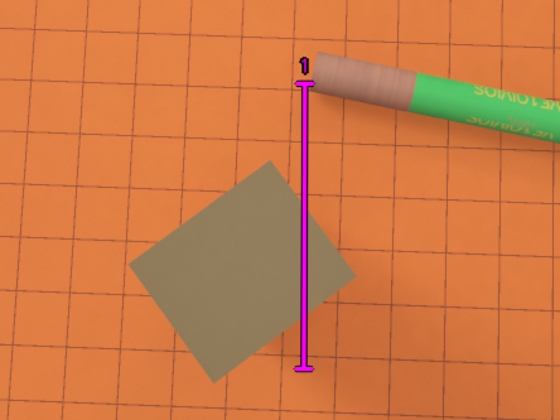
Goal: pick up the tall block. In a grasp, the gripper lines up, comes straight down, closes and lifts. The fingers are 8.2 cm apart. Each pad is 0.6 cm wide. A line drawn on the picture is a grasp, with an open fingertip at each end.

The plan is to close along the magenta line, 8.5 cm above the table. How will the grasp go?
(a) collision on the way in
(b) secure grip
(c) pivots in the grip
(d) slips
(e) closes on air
d
